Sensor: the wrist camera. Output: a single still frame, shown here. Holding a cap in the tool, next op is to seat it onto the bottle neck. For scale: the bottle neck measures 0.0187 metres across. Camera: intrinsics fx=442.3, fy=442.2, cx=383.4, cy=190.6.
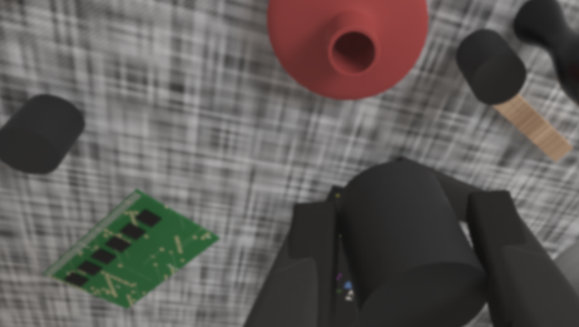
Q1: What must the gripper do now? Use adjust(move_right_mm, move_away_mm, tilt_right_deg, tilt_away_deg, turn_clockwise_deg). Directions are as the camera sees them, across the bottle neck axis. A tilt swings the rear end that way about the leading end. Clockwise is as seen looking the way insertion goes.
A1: adjust(-1.5, 0.4, -6, 0, 0)
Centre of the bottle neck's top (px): [353, 53]
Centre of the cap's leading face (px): [388, 204]
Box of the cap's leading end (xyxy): [335, 160, 439, 241]
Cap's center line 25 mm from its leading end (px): [422, 299]
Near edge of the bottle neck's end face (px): [348, 26]
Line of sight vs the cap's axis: 44.0 degrees
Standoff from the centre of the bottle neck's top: 79.9 mm
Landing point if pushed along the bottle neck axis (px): [358, 51]
